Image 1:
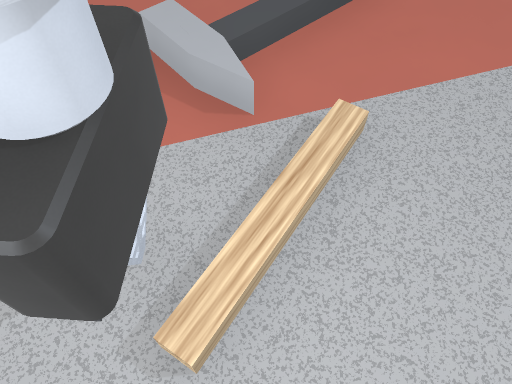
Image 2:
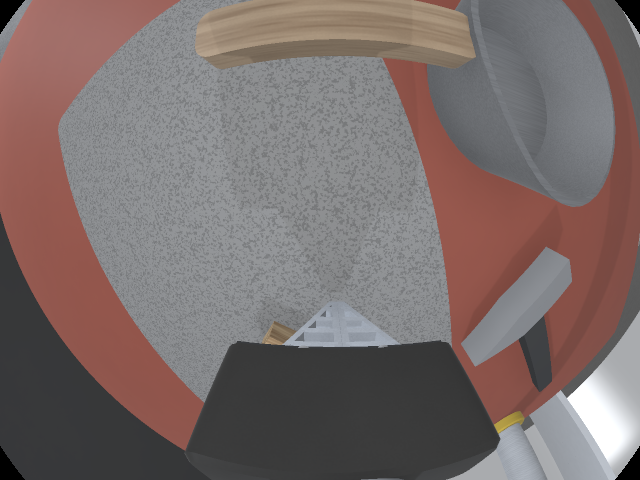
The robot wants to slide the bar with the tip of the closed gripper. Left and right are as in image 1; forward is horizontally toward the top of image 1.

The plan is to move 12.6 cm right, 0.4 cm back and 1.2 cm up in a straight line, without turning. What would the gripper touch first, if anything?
The bar
